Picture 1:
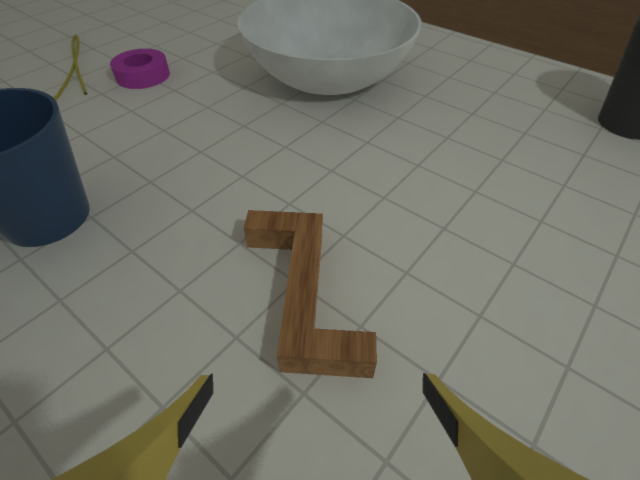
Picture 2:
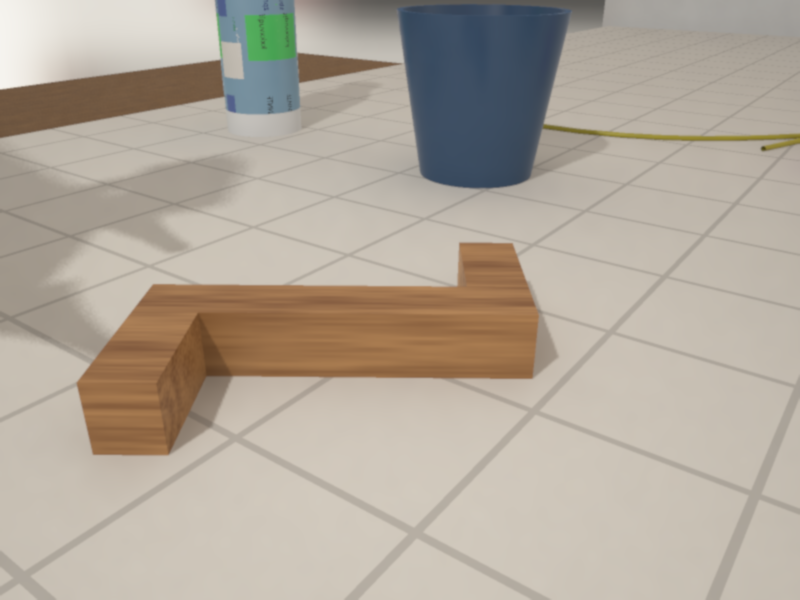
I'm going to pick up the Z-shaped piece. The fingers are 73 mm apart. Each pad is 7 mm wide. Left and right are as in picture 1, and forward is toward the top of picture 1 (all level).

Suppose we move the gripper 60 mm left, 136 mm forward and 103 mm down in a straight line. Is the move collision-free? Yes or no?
No
